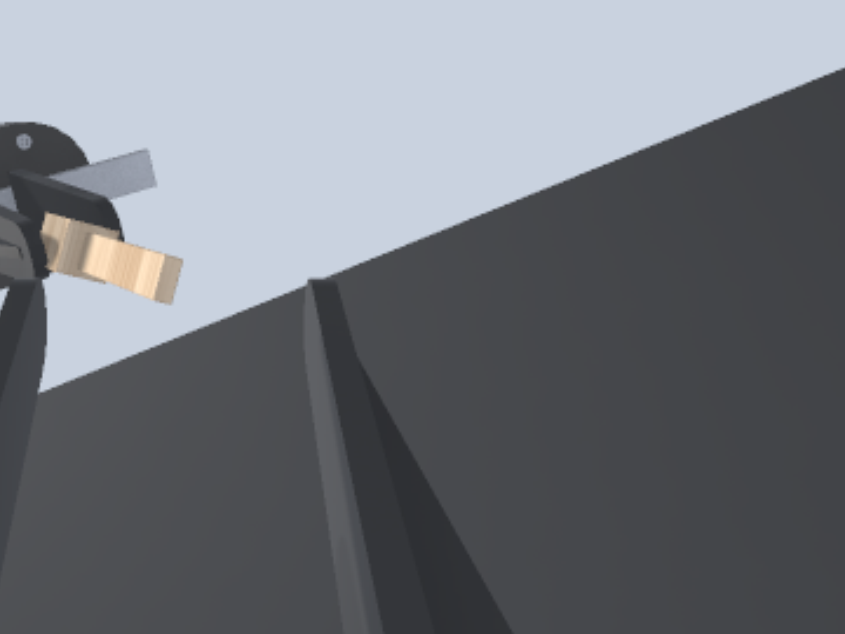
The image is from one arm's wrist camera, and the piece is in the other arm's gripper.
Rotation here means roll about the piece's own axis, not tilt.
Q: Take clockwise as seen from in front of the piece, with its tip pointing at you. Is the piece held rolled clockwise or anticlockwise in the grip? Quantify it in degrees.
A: 30 degrees clockwise
